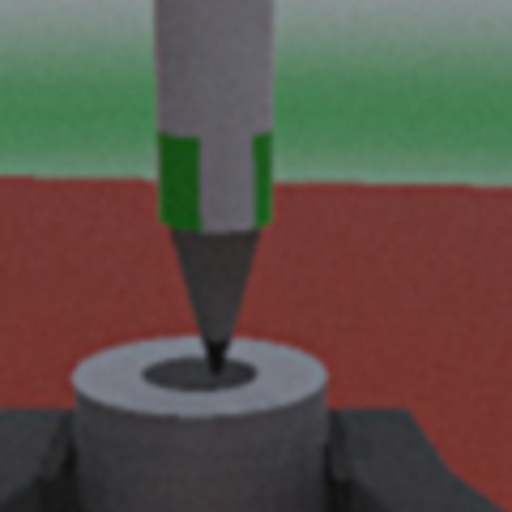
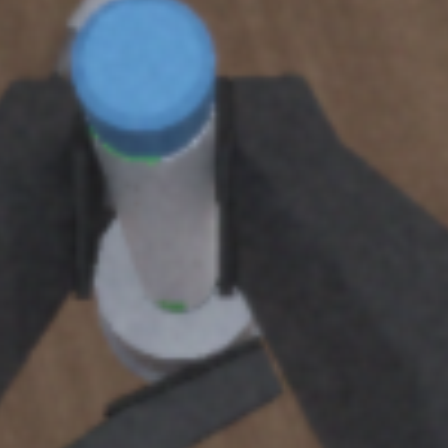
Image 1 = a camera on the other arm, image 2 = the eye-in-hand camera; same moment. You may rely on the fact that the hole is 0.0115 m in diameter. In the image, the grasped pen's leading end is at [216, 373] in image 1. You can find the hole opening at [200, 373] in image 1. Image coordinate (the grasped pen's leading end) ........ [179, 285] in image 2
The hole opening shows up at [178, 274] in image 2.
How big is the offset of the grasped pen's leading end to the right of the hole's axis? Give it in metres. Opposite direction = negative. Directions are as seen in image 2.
0.0002
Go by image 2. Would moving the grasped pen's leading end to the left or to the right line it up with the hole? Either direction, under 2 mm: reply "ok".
ok
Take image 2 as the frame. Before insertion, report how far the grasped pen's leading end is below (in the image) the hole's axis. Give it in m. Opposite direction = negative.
0.0017
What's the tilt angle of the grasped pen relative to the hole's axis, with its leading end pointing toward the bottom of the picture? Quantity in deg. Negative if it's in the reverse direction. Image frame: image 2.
0
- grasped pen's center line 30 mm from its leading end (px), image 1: [214, 63]
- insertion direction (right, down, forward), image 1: [0.00, 0.95, 0.31]
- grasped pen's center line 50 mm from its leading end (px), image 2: [170, 229]
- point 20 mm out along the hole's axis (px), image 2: [175, 253]
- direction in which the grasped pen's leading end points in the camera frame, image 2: [0.00, 0.24, 0.97]
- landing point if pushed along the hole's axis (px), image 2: [179, 286]
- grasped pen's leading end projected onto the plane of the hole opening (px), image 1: [216, 375]
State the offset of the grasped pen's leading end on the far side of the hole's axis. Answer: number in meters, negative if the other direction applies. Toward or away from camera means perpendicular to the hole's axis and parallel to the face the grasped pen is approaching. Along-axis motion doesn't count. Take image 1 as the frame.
-0.0006
